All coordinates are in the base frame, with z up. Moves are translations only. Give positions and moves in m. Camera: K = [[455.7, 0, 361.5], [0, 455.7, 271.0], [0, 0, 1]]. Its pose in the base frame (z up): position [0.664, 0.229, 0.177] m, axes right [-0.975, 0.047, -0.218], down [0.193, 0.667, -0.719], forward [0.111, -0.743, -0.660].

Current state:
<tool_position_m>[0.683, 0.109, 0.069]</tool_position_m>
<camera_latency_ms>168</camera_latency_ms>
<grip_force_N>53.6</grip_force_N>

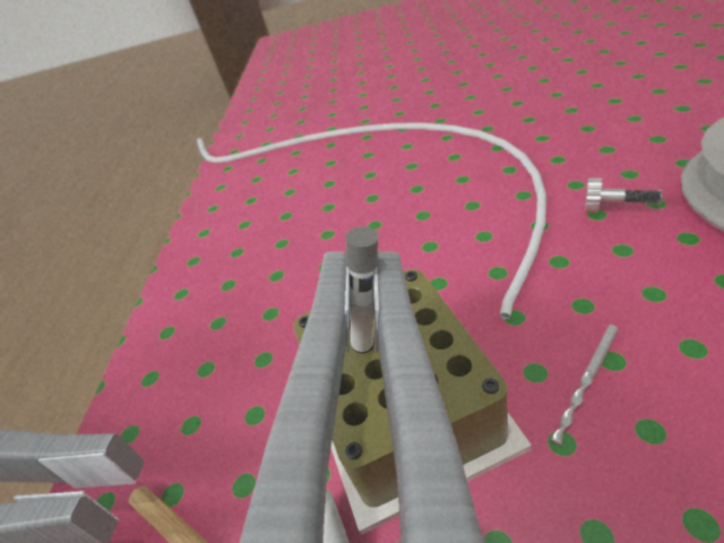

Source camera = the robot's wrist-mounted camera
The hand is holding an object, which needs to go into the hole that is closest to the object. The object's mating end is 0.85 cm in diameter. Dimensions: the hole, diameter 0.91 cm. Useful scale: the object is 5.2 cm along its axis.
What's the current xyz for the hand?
[0.683, 0.109, 0.069]
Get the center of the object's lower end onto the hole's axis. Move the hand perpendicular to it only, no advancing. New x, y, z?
[0.683, 0.106, 0.069]
